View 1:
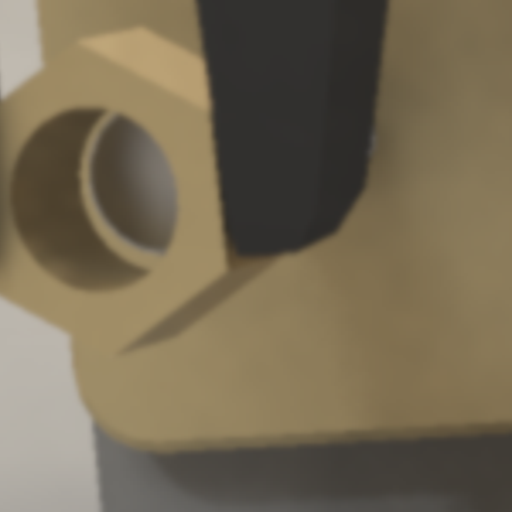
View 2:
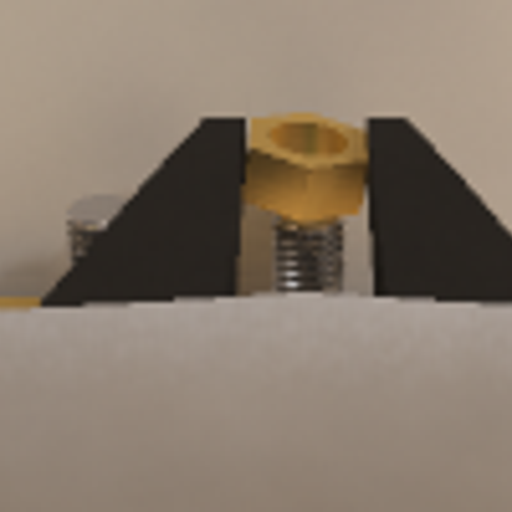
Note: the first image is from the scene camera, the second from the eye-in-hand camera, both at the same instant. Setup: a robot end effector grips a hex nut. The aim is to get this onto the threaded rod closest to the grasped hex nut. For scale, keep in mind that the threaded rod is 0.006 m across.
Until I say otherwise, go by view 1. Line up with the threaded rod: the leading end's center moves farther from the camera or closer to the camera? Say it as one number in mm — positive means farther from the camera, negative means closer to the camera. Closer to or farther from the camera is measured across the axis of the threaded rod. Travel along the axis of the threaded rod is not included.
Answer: 0.6
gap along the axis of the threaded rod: 1.6 mm
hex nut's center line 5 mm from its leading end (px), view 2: [308, 140]
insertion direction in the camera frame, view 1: [0.18, -0.10, 0.98]
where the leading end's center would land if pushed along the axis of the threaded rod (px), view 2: [301, 212]
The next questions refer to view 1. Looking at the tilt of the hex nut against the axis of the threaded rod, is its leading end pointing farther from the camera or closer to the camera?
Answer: closer
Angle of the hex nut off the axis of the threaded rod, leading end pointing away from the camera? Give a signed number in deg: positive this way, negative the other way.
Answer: -6.9
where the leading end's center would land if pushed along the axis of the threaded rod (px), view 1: [179, 176]
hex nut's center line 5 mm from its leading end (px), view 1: [95, 199]
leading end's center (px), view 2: [301, 194]
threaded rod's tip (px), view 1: [162, 176]
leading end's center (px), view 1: [162, 181]
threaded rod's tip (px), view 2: [309, 212]
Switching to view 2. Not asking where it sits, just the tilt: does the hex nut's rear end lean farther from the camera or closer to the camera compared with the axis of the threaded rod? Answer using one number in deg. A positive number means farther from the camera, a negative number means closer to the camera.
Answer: -0.2
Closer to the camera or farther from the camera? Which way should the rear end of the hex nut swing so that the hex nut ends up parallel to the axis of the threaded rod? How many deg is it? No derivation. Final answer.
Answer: farther, 0.2°
